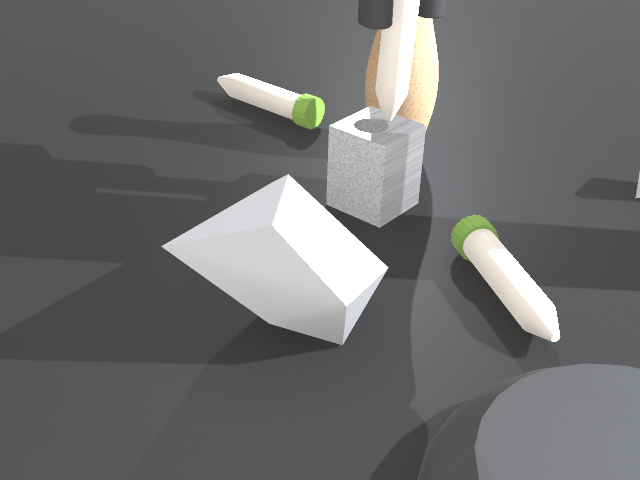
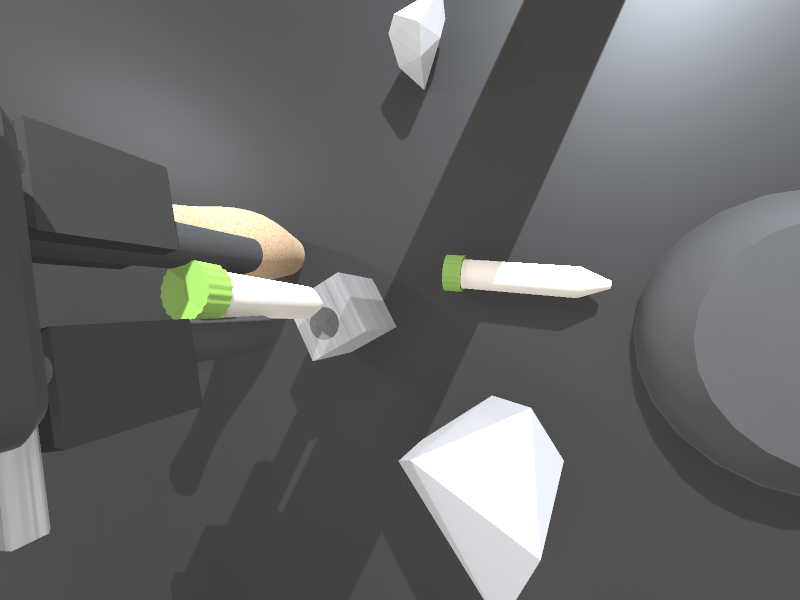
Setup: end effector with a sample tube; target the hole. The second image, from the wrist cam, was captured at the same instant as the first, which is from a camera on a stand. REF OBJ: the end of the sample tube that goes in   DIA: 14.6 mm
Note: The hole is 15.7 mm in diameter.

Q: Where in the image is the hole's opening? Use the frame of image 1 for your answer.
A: (371, 125)
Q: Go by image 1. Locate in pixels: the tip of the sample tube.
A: (388, 119)
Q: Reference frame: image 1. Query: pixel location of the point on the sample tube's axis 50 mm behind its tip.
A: (401, 10)
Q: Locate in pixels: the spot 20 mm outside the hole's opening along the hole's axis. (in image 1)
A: (373, 83)
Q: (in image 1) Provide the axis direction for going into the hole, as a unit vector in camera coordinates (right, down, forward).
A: [-0.03, 0.85, 0.53]
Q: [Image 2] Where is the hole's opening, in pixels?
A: (324, 323)
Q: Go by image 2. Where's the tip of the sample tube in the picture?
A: (320, 304)
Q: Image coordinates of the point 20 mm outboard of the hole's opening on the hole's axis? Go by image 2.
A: (299, 325)
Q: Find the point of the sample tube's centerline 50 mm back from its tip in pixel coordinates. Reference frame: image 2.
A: (245, 296)
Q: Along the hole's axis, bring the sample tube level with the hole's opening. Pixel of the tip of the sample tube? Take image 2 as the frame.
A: (321, 304)
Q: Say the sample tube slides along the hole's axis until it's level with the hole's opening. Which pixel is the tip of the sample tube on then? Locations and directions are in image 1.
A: (388, 121)
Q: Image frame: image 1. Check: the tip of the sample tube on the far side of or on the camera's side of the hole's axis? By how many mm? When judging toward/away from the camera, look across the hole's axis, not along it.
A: far side, 6 mm
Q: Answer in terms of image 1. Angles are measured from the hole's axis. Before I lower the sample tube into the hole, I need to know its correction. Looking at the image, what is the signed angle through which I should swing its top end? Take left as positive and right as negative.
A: 2°
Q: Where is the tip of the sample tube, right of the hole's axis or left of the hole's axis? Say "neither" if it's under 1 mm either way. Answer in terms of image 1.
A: right
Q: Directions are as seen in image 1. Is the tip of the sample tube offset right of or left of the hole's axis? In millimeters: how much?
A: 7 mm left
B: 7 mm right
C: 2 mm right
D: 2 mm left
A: B
